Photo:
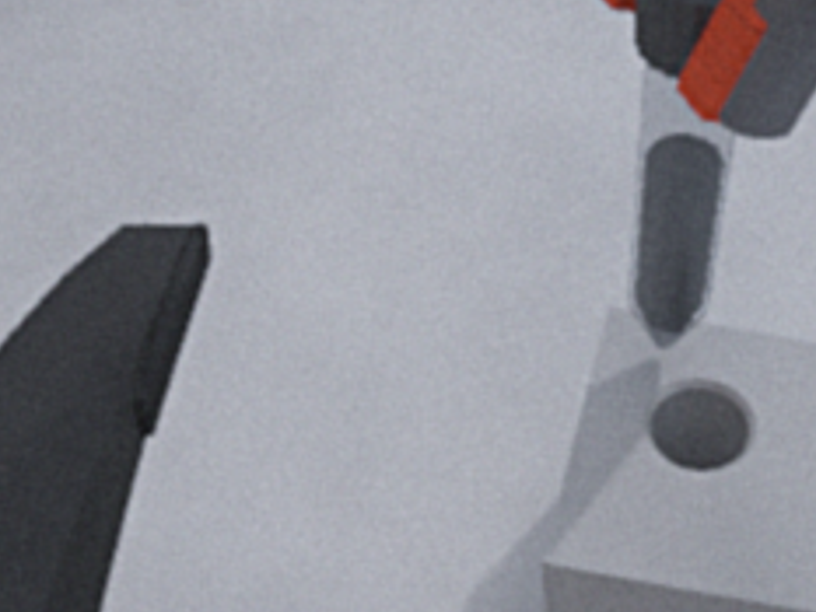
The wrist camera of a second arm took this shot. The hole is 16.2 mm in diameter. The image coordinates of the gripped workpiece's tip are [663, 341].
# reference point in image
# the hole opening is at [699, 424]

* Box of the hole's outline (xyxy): [649, 383, 750, 467]
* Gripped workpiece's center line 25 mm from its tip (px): [674, 244]
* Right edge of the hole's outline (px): [750, 429]
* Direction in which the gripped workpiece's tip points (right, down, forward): [-0.04, 0.49, 0.87]
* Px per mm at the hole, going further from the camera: 5.2
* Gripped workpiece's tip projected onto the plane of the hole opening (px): [662, 353]
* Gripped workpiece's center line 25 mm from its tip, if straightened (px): [671, 238]

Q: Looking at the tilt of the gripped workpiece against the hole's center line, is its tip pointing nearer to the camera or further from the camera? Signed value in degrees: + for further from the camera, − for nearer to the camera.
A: 2

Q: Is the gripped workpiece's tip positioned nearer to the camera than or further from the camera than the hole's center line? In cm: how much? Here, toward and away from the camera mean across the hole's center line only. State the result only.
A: 1.3 cm further

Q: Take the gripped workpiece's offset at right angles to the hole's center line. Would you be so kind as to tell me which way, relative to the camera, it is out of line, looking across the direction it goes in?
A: Away from the camera

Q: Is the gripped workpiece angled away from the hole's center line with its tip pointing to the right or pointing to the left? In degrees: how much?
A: 1 degree left
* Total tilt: 3 degrees
